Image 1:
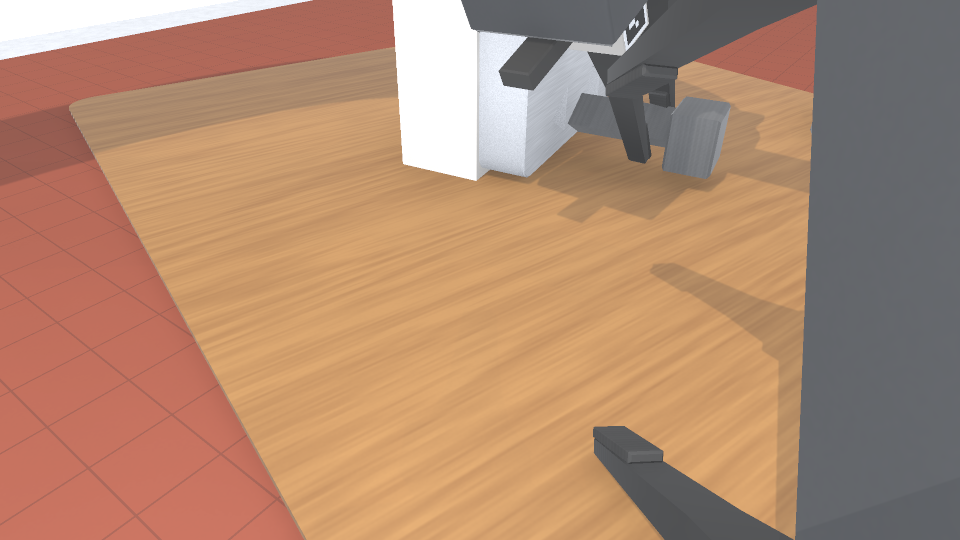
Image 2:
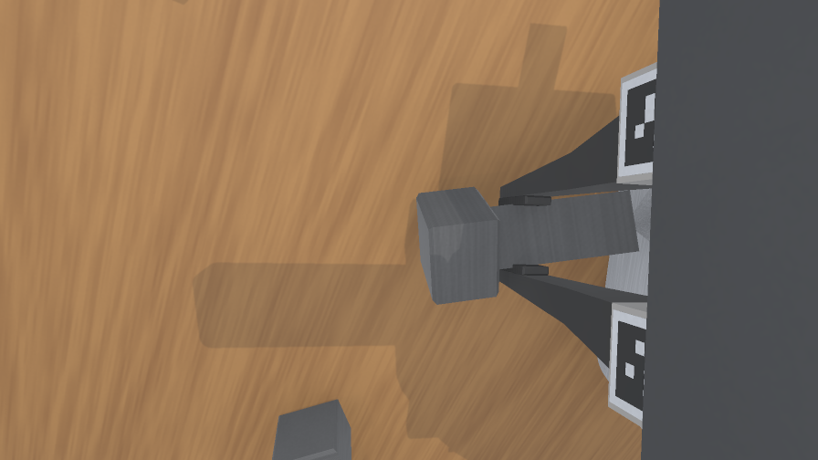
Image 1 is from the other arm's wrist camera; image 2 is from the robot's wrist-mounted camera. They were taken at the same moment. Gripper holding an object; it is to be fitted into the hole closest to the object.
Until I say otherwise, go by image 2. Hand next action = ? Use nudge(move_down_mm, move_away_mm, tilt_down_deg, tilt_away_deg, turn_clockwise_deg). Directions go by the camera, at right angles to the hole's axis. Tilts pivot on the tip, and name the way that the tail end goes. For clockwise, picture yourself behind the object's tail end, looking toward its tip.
nudge(0.2, -0.3, 0, 0, 0)
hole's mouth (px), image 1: (561, 112)
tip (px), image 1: (575, 116)
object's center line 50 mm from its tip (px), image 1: (696, 136)
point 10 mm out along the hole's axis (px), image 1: (583, 116)
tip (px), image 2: (625, 222)
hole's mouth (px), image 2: (646, 219)
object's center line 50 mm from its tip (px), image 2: (456, 243)
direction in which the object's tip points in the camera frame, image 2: [0.99, -0.12, 0.08]
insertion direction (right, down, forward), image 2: [0.99, -0.12, 0.08]
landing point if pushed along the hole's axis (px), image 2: (646, 219)
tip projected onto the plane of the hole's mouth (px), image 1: (561, 113)
